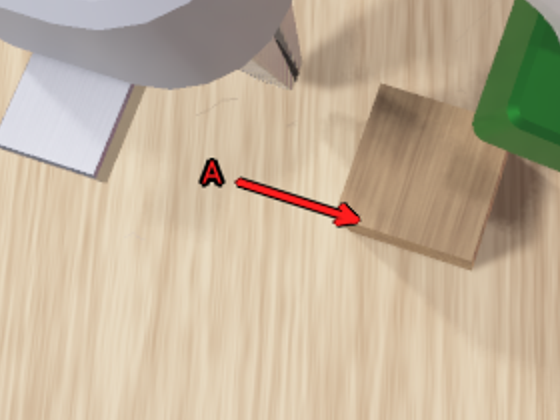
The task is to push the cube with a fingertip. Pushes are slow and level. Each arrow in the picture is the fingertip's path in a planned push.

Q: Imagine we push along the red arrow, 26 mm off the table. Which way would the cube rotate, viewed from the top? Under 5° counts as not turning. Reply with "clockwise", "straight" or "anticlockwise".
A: anticlockwise

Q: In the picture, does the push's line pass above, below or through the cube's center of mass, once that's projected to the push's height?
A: Below it

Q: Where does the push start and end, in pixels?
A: From (239, 182) to (355, 219)
